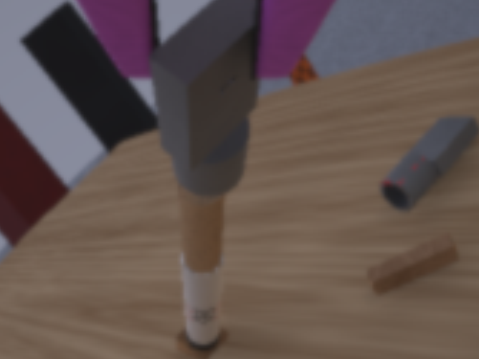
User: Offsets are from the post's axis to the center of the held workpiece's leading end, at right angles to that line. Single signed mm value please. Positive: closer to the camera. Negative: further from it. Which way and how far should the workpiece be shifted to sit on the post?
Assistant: -2
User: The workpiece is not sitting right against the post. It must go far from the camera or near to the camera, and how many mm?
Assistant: Far from the camera, by 2 mm.
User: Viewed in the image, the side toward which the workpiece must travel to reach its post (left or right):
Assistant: Left
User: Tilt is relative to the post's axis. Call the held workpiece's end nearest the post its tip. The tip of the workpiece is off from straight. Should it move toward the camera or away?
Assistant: toward
